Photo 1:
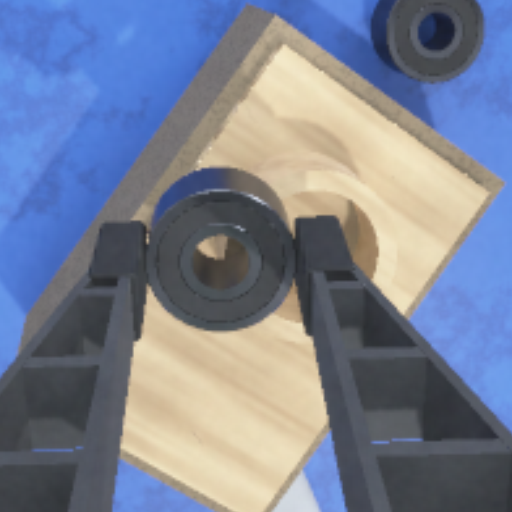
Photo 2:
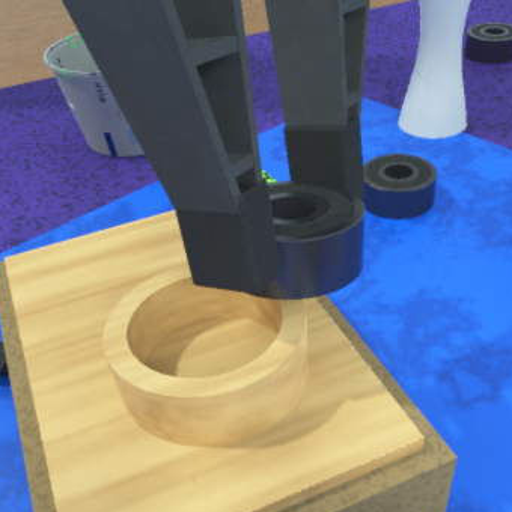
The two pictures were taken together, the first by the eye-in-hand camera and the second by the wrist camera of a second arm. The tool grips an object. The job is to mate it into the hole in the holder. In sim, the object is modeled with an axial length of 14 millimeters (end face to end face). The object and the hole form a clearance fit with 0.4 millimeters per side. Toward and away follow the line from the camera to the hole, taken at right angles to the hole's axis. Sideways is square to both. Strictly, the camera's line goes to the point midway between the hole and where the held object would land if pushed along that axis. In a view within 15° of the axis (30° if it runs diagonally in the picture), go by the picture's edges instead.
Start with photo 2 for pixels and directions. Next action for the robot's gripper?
Swing the object's tail end 3° left and 8° toward the camera, pivoting on its leading end. Shift the object 21 mm left and 14 mm toward the camera. Then slide it straight in.
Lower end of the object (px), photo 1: (219,233)
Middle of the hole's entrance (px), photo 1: (312,257)
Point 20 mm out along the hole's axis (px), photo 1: (338,298)
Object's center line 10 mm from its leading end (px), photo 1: (220,254)
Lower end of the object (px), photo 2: (291,263)
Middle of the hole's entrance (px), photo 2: (205,321)
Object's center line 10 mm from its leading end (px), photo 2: (290,223)
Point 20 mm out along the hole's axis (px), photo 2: (188,245)
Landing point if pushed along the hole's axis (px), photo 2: (292,272)
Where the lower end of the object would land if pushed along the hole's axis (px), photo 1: (218,229)
